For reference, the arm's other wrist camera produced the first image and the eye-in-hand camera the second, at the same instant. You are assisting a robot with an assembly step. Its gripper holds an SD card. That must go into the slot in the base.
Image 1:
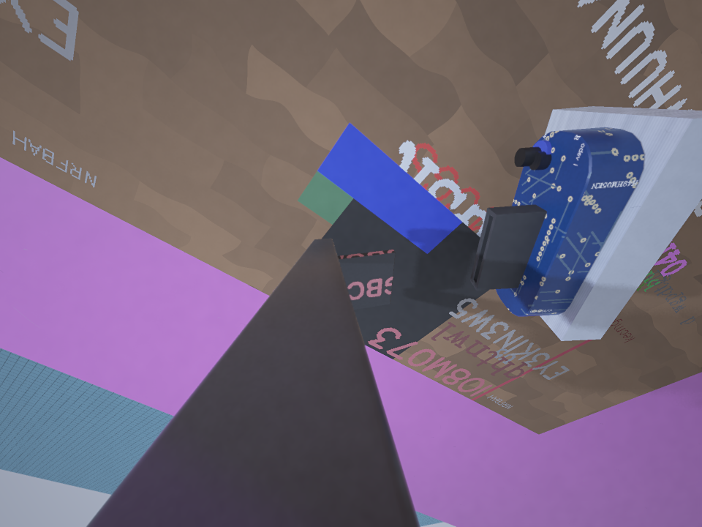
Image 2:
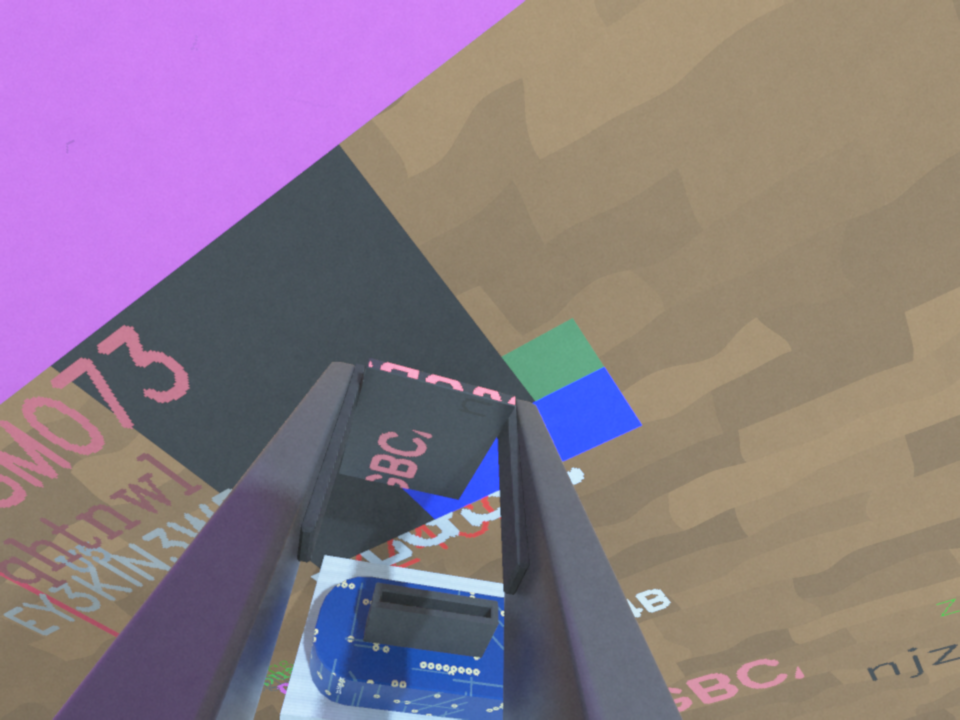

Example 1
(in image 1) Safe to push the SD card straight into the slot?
Not yet. Tilt the SD card's back end 4 deg toward the top of the picture and 12 deg further from the camera, pivoting on its leading end. Shift the SD card 7.3 mm toward the top of the picture and 13.5 mm nearer to the camera. Then guide it straight in.
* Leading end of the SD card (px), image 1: (391, 278)
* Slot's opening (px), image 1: (481, 251)
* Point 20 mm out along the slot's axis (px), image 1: (418, 255)
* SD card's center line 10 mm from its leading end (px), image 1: (366, 282)
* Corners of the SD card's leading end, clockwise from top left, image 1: (393, 249), (395, 252), (390, 304), (388, 300)
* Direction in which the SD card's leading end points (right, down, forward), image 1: [0.98, -0.12, 0.18]
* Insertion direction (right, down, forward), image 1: [1.00, -0.06, -0.04]
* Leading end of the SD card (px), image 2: (400, 482)
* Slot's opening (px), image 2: (437, 603)
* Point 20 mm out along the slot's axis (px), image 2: (458, 546)
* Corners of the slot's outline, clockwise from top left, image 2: (382, 590), (491, 606), (491, 617), (380, 600)
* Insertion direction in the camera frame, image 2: [-0.25, 0.80, 0.54]
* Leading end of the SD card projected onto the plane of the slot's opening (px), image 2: (379, 566)
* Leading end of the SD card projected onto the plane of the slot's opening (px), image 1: (465, 274)
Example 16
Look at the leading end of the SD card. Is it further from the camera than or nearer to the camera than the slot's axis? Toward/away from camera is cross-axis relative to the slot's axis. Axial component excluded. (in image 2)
Further
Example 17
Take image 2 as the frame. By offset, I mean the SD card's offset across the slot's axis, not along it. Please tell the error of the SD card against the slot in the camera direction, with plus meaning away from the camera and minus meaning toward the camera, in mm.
+4.4 mm
